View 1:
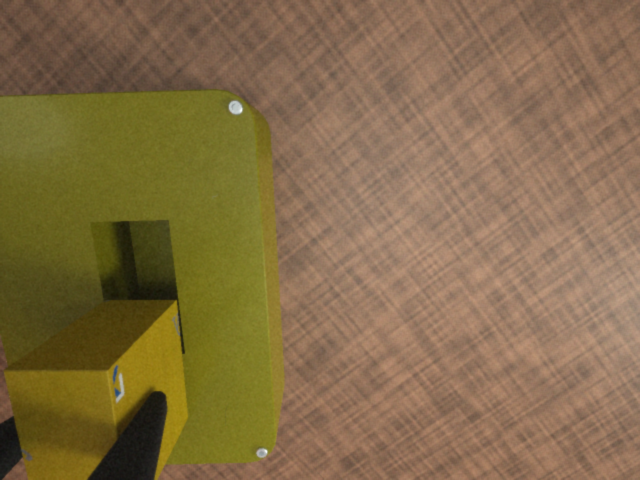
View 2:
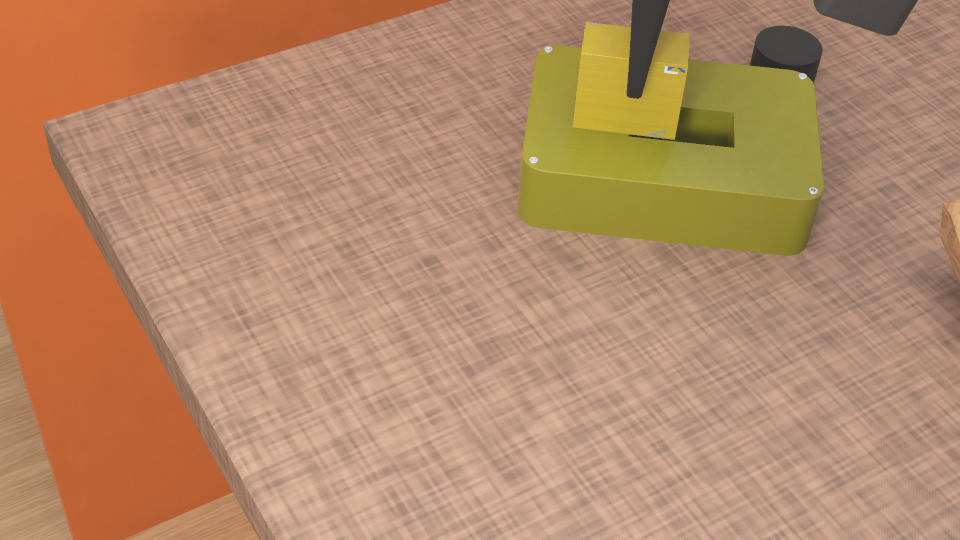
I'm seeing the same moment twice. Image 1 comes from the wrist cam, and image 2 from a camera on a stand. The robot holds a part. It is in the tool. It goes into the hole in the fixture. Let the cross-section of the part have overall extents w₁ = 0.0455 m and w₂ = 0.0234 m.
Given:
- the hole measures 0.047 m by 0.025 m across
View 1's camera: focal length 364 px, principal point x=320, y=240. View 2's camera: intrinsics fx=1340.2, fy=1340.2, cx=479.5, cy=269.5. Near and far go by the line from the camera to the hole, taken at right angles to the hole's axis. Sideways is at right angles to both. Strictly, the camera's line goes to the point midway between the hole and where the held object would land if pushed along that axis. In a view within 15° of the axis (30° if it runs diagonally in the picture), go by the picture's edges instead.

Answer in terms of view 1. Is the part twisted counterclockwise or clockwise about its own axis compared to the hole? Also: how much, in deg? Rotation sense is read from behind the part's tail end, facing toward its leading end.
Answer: clockwise, 2°
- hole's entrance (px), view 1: x=139, y=290
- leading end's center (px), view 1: x=149, y=360
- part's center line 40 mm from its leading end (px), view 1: x=73, y=453
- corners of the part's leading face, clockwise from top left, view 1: x=106, y=299, x=176, y=299, x=188, y=417, x=123, y=417
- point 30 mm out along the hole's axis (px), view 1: x=82, y=334
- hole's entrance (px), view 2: x=681, y=124
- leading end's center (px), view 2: x=625, y=117
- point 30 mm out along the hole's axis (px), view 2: x=692, y=70
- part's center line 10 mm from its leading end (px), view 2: x=627, y=100
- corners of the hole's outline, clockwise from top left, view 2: x=630, y=101, x=733, y=112, x=734, y=147, x=628, y=136
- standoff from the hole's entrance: 0 mm
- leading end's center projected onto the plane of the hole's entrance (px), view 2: x=625, y=118
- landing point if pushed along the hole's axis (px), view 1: x=149, y=360
